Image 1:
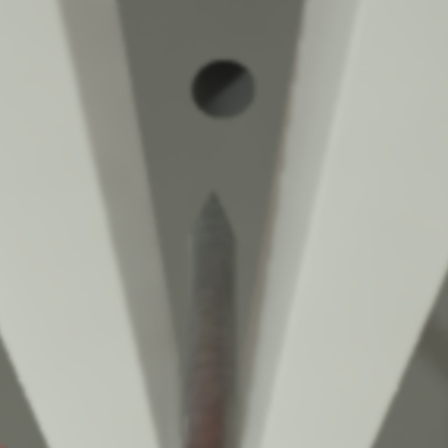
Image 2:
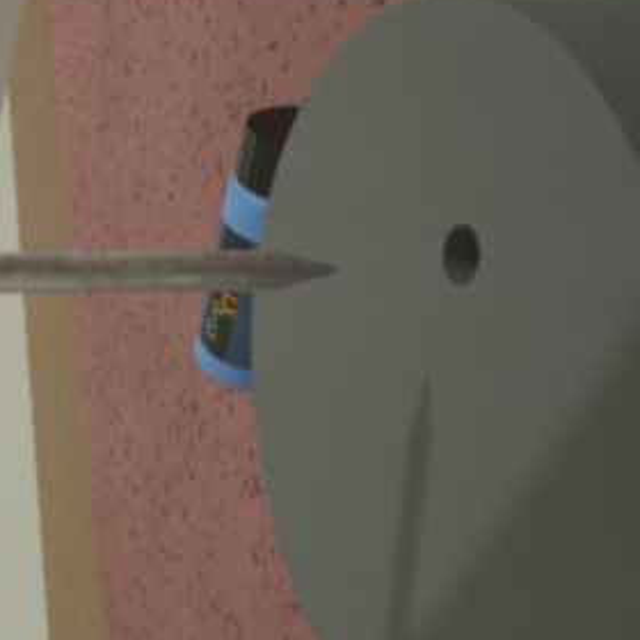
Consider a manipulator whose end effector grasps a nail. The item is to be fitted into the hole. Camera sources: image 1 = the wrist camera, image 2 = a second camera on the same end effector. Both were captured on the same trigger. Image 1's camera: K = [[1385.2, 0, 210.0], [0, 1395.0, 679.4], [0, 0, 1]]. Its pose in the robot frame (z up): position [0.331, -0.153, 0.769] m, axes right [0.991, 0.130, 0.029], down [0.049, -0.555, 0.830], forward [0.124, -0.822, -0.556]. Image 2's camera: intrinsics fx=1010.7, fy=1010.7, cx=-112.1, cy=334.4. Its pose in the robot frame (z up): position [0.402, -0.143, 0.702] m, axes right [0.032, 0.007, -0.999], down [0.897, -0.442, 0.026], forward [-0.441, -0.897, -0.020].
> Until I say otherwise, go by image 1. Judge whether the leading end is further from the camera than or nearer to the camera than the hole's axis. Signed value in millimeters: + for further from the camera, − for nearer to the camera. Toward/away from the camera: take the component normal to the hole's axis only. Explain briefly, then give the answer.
Image 1: leading end at (212, 194), hole at (223, 89)
Image 2: leading end at (336, 269), hole at (460, 255)
Let g be the gap along the axis, d the offset away from image 1's camera, and s the offset to the right in image 1
s ≈ -1.7 mm
In image 1 it looks 9.7 mm out along the axis: 0.55 g + 0.84 d + 0.01 s = 9.7
In image 2 it looks 12.1 mm out along the axis: 0.86 g + 0.39 d - 0.33 s = 12.1
Solving: g = 11.6 mm, d = 4.0 mm
=> 4.0
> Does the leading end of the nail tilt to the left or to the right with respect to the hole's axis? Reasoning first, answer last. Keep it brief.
Leading end at (212, 194)
30 mm back along its center line: (211, 412)
If it were straight, that would be at (222, 407)
The difference has a component of 11.4 px to the left
At about 11.08 px/mm, that's 11.4 / 11.08 = 1.0 mm
Its back end leans asin(1.0 / 30) = 2° that way, so its leading end points to the right
=> right
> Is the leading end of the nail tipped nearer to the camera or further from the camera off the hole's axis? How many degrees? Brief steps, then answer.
If it were straight, the nail would be seen about 37° from end-on
It's seen about 38° from end-on
Its back end leans 38 - 37 = 1° further from the camera, so its leading end points nearer to the camera
=> 1° nearer
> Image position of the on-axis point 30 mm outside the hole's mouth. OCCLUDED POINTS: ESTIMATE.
(234, 284)
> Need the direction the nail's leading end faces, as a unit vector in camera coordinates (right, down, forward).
[0.00, -0.84, 0.54]
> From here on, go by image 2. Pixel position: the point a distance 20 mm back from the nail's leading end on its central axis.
(158, 271)
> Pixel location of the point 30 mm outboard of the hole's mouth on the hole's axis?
(186, 262)
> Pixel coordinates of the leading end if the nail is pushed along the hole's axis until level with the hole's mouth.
(439, 267)
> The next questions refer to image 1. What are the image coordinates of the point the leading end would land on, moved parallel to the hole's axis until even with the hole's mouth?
(209, 123)
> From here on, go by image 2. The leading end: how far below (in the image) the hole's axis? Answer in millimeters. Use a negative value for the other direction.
1.2
